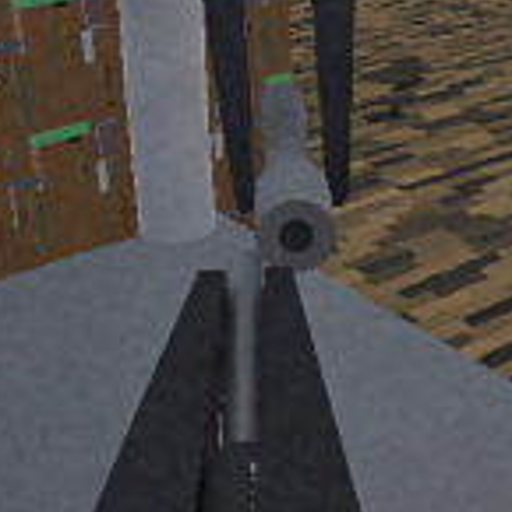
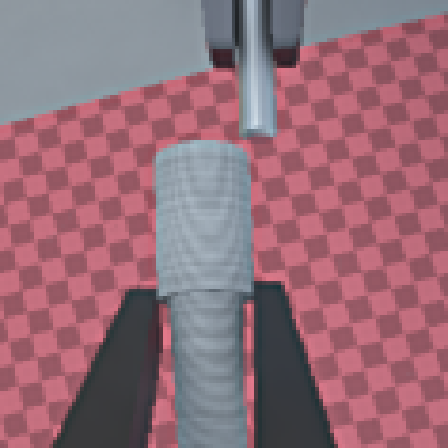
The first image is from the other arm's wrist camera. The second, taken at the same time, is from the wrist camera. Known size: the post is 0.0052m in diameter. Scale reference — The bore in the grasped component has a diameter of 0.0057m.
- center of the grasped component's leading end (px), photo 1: (296, 236)
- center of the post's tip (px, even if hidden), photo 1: (246, 262)
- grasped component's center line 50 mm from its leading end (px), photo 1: (286, 142)
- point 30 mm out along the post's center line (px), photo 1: (247, 195)
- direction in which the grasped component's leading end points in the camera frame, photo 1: [0.08, 0.42, -0.90]
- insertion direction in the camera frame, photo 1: [0.08, 0.42, -0.90]
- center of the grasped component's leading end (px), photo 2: (201, 156)
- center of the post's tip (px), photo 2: (259, 139)
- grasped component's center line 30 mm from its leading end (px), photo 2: (209, 379)
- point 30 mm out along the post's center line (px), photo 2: (269, 357)
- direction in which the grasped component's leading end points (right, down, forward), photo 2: [-0.05, -0.98, 0.20]
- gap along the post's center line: 2.8 mm
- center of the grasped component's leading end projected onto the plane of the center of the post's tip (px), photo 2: (200, 136)
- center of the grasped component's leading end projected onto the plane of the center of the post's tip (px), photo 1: (297, 243)

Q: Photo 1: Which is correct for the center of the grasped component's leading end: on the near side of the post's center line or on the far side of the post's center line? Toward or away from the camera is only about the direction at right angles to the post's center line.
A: near side

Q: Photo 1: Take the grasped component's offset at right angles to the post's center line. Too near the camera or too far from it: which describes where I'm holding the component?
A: Too near the camera.

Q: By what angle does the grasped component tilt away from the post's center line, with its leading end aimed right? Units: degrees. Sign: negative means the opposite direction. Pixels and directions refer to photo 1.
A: 0

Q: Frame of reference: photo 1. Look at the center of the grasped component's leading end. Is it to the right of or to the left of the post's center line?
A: right

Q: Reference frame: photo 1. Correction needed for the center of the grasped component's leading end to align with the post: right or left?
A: left

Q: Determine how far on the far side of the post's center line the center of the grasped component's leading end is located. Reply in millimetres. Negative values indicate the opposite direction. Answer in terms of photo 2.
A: -2.3

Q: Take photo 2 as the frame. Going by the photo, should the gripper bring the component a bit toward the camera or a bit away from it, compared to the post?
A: A bit away from the camera, 2.3 mm.
